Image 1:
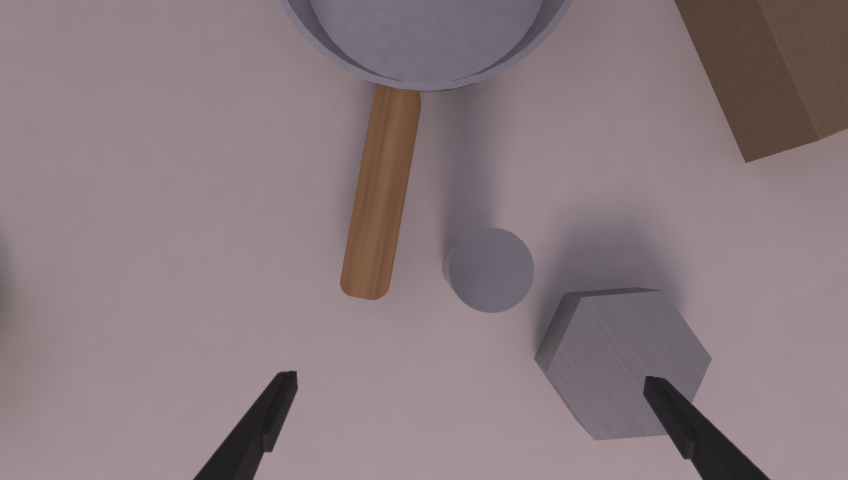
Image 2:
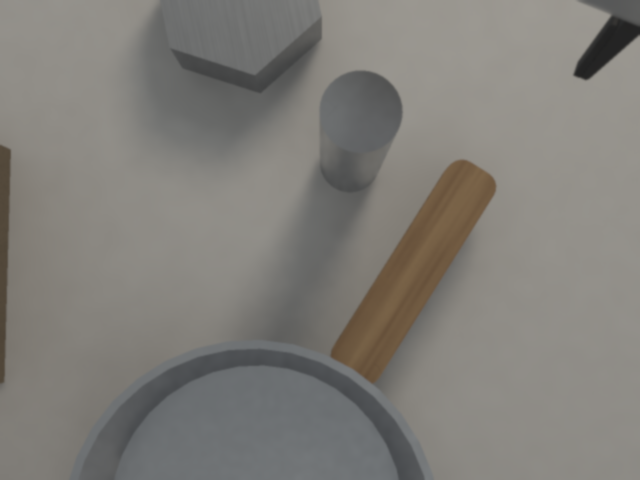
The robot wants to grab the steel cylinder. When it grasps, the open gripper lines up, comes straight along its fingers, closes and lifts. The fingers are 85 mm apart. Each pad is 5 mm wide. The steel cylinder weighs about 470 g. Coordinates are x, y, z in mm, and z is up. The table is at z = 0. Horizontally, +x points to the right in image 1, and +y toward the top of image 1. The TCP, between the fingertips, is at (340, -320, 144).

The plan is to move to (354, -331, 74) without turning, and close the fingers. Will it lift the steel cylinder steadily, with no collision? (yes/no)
no

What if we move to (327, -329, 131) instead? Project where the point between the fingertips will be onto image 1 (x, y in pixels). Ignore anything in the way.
(420, 401)

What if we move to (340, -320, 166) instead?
(477, 405)

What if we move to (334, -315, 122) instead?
(445, 345)

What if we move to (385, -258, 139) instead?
(640, 133)

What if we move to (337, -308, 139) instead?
(459, 326)
